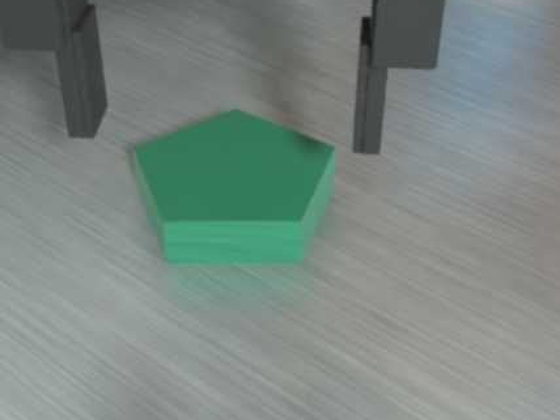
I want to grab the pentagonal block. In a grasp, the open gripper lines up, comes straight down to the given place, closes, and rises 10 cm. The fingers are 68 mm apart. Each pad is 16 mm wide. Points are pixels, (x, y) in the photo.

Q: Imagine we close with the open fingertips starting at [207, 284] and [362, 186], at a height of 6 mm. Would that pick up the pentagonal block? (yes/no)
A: no
